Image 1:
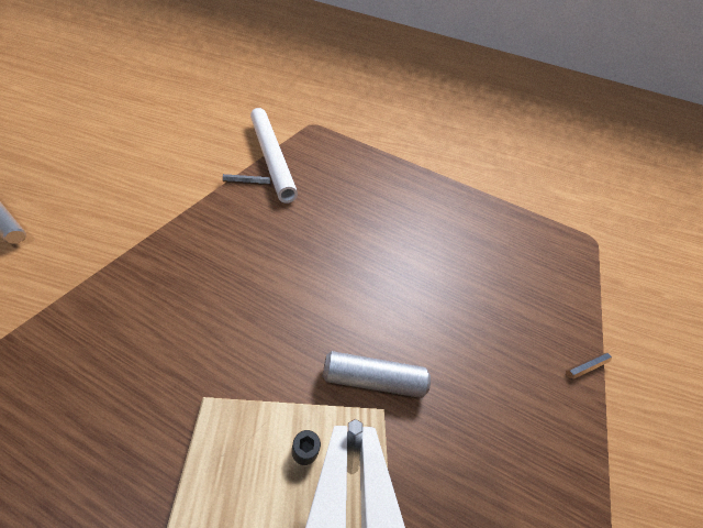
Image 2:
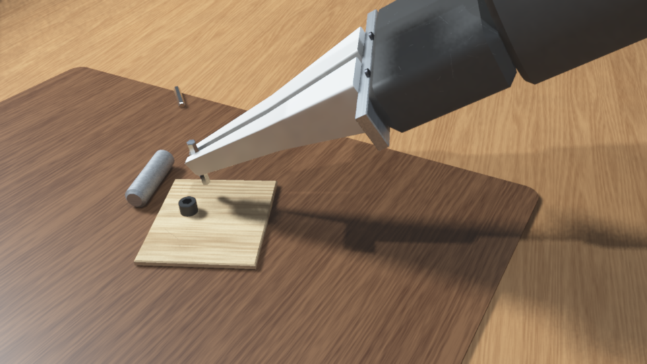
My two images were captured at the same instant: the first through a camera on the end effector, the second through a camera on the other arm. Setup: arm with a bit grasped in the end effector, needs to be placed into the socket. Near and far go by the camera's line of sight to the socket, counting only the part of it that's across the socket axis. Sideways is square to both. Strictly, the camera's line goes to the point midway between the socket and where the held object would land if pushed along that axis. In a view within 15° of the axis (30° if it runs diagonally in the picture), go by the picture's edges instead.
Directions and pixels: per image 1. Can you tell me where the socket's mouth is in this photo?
[306, 444]
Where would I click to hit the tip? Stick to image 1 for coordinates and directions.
[351, 467]
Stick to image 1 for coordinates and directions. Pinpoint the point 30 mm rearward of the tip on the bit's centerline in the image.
[355, 429]
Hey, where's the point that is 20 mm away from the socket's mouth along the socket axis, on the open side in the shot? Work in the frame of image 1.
[312, 424]
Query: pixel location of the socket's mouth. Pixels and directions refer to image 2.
[187, 201]
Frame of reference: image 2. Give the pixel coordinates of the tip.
[206, 182]
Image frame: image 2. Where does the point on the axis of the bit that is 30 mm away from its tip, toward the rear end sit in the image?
[191, 144]
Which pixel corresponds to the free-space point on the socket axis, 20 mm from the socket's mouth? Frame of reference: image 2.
[180, 173]
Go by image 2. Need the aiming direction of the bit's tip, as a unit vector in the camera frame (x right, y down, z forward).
[0.14, 0.72, 0.68]
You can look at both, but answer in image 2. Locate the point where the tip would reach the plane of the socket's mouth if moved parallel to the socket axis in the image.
[206, 184]
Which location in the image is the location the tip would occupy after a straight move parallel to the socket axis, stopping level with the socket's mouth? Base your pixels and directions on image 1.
[351, 468]
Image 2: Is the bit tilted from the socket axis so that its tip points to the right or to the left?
Right
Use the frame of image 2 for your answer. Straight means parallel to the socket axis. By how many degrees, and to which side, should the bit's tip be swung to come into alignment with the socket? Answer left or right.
8 degrees, left
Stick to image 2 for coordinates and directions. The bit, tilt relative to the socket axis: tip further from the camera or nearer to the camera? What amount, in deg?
Further, 5°
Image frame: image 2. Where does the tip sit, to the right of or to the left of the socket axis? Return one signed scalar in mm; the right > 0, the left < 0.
13.2
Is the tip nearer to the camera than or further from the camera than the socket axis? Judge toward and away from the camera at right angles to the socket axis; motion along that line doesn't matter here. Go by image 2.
Further
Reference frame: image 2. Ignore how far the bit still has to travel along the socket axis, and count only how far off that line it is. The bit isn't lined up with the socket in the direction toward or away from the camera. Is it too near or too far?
Too far
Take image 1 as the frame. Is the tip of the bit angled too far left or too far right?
Too far right
